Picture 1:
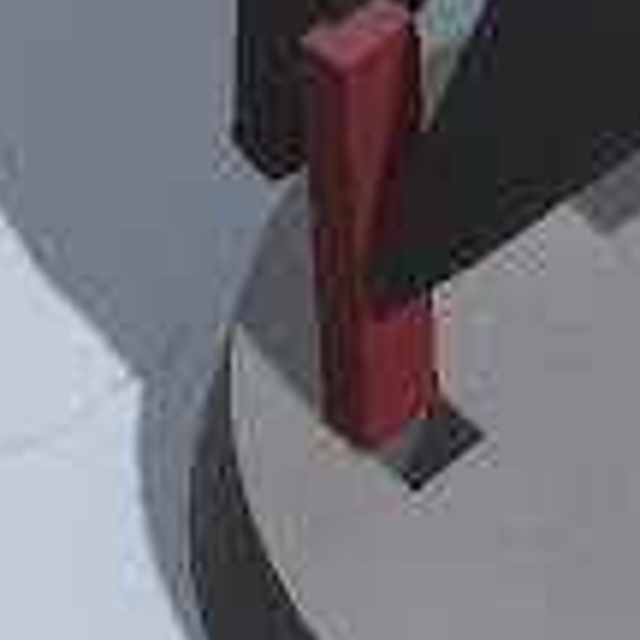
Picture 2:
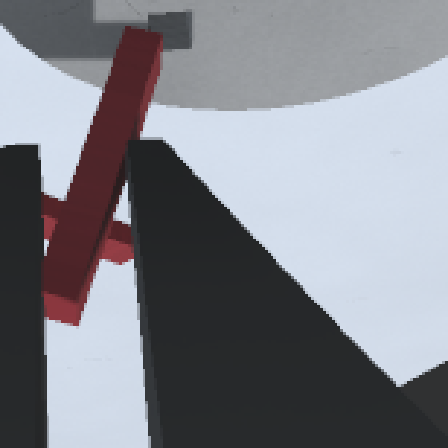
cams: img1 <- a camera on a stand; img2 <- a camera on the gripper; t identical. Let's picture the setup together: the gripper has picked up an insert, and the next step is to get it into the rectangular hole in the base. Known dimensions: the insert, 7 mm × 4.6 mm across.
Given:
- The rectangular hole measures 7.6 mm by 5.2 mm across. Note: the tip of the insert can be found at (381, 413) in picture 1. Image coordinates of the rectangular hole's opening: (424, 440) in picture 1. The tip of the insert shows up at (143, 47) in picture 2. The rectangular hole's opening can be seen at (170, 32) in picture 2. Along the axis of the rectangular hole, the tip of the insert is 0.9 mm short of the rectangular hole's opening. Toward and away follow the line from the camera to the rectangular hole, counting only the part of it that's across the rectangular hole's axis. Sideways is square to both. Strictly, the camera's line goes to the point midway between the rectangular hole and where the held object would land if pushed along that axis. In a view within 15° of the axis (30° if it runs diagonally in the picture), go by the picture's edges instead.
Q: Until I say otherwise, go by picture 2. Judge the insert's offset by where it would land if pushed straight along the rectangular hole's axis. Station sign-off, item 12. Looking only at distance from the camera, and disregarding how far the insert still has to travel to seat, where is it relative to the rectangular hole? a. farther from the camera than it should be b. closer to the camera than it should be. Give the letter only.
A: a

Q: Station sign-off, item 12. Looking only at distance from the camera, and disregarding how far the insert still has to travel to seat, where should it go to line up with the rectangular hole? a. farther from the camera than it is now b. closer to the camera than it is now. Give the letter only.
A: b

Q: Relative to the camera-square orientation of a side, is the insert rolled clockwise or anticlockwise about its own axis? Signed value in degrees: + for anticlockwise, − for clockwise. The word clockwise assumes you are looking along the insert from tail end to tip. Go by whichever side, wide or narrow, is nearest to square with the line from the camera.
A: 10.0

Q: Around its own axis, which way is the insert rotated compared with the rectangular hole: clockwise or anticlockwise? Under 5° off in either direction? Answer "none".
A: none

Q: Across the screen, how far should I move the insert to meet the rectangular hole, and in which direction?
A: 3 mm to the right

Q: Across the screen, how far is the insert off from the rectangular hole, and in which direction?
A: 3 mm to the left

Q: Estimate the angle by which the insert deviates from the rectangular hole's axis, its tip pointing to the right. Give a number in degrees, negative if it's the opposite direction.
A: 19.2

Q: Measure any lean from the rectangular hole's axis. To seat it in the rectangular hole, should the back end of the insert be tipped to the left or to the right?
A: right
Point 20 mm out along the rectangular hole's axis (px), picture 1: (482, 283)
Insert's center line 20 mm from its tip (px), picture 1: (368, 203)
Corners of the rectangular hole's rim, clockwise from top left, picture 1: (362, 445), (435, 387), (486, 435), (413, 493)
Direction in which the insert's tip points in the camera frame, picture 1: [0.18, 0.60, 0.78]
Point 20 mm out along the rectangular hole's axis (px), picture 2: (188, 172)
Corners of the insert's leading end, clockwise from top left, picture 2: (125, 25), (162, 33), (161, 67), (125, 60)
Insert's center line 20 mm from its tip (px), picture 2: (98, 183)
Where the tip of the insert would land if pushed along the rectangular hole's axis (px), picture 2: (143, 41)
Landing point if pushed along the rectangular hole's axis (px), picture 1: (378, 420)
